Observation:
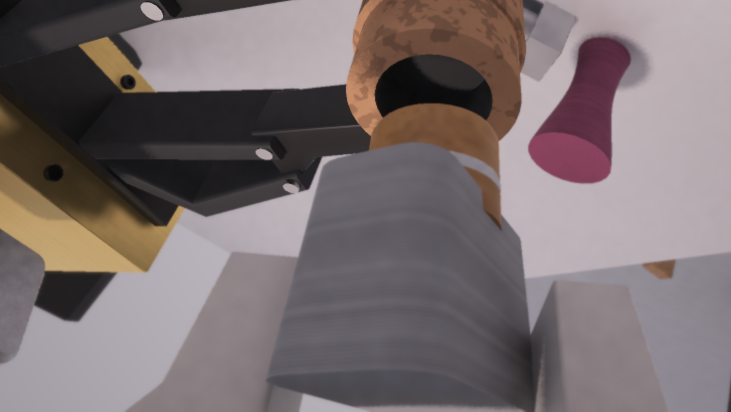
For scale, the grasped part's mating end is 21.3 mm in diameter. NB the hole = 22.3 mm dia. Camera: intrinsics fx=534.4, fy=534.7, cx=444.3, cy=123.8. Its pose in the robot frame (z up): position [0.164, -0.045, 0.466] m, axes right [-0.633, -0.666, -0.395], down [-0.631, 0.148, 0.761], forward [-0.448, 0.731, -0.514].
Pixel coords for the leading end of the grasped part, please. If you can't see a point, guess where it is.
[434, 140]
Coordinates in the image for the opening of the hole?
[433, 101]
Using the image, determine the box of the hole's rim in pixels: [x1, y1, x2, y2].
[375, 54, 492, 141]
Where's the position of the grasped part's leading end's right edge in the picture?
[494, 144]
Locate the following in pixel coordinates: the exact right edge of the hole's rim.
[491, 107]
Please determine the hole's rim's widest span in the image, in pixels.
118
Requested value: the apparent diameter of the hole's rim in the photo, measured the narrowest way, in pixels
86
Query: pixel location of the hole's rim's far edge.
[429, 141]
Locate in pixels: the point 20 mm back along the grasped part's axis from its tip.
[429, 254]
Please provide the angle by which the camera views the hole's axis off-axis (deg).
42.9
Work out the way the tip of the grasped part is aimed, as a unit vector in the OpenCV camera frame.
[0.03, -0.82, 0.57]
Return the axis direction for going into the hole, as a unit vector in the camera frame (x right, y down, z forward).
[0.06, -0.71, 0.70]
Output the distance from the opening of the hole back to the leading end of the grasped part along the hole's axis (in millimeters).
13
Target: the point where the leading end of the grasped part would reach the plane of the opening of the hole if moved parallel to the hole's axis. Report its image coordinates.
[440, 89]
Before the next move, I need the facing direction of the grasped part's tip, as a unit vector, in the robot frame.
[0.24, 0.28, -0.93]
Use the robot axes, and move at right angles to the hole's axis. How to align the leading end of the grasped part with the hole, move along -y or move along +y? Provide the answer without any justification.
+y
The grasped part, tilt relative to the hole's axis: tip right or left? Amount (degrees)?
2.5° left
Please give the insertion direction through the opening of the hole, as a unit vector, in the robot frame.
[0.09, 0.37, -0.92]
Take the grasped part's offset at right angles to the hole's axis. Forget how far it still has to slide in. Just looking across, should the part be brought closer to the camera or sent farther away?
farther away
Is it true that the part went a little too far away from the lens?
No
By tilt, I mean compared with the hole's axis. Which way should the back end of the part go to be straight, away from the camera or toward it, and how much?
Toward the camera, 9.6 degrees.
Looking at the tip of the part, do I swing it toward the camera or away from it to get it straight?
Away
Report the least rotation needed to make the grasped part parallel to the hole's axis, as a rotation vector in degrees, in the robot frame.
[5, 8, 4]
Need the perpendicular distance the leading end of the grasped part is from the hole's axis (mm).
3
